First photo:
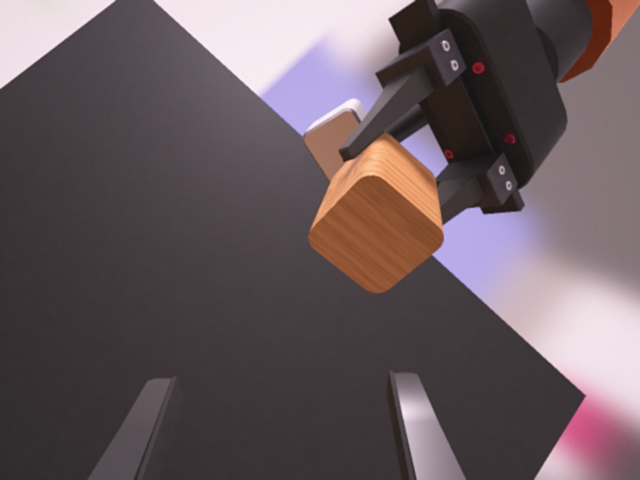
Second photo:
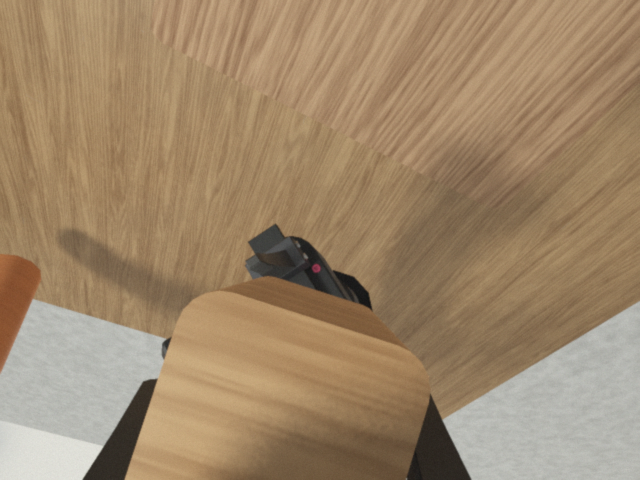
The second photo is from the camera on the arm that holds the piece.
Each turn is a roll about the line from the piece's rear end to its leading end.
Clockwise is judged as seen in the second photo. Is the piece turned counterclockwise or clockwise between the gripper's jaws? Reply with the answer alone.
clockwise
